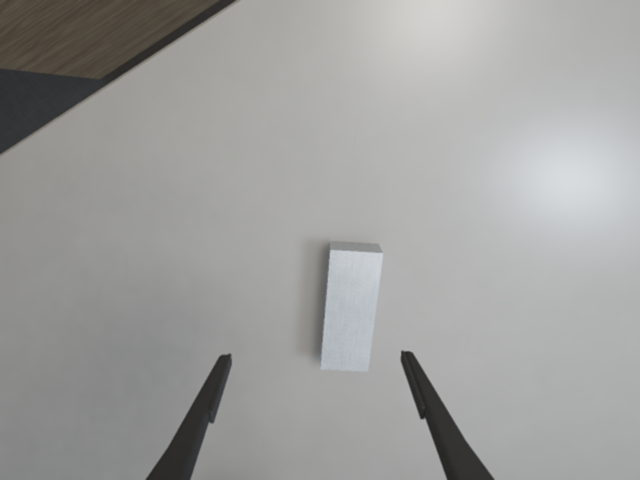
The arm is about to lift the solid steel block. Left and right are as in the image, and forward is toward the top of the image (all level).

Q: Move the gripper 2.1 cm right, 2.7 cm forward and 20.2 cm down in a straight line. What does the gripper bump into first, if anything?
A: Nothing
